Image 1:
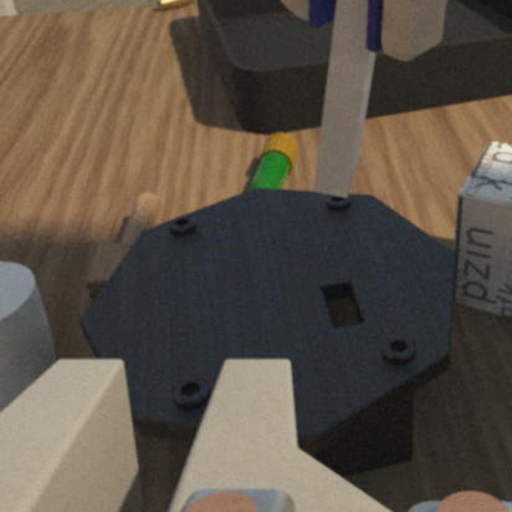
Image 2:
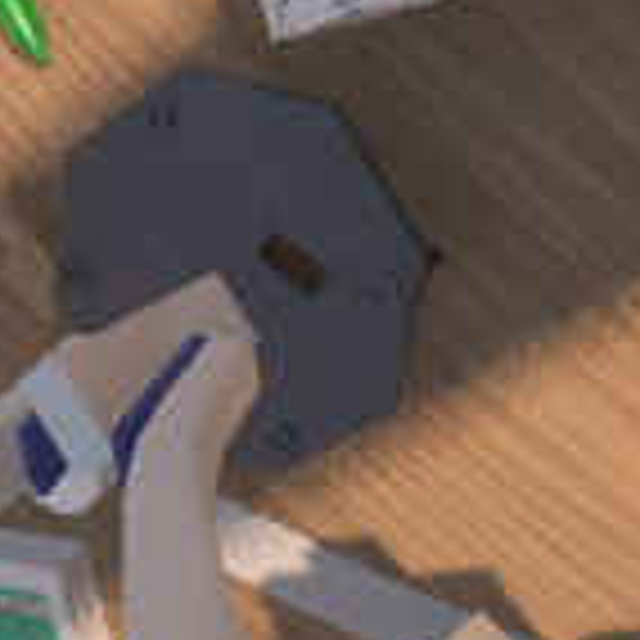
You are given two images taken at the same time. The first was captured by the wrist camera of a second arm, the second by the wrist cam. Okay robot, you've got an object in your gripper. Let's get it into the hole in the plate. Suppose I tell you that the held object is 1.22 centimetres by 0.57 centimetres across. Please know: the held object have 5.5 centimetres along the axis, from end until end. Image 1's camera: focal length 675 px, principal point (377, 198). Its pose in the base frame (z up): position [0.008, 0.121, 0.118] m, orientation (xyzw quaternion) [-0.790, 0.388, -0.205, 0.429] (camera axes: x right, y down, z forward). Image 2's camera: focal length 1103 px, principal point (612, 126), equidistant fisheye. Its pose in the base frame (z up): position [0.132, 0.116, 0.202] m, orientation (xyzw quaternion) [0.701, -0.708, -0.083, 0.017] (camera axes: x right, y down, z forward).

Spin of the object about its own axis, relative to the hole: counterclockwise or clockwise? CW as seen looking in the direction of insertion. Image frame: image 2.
clockwise
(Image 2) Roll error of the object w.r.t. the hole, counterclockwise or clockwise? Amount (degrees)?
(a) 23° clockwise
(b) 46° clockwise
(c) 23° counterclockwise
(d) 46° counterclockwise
a
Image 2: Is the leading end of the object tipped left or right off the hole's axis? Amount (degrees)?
7° left
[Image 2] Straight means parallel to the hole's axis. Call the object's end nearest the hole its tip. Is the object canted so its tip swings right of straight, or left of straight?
Left
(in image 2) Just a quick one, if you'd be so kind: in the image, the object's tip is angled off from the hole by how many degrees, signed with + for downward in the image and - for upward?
+6°
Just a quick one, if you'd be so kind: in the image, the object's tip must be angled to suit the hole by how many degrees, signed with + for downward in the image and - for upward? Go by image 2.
-6°
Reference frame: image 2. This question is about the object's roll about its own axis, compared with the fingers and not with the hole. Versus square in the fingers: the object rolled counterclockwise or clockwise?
counterclockwise
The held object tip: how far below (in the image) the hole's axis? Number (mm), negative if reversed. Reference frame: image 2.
0
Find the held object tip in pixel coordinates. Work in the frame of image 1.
(336, 176)
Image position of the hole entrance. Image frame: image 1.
(342, 303)
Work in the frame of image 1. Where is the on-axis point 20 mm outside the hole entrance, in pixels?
(338, 220)
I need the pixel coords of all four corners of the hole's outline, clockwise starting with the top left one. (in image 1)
(321, 286), (349, 280), (364, 321), (333, 327)
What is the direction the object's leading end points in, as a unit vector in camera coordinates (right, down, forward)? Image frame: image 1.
[-0.15, 0.83, 0.54]
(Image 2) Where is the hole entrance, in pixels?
(292, 265)
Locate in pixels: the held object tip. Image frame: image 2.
(222, 314)
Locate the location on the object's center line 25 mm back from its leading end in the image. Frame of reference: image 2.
(164, 353)
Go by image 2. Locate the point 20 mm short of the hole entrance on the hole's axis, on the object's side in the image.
(246, 297)
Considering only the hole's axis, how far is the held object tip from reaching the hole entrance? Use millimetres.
29 mm
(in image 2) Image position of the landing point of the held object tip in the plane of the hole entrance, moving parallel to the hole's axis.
(292, 264)
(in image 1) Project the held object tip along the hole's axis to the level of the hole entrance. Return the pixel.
(342, 303)
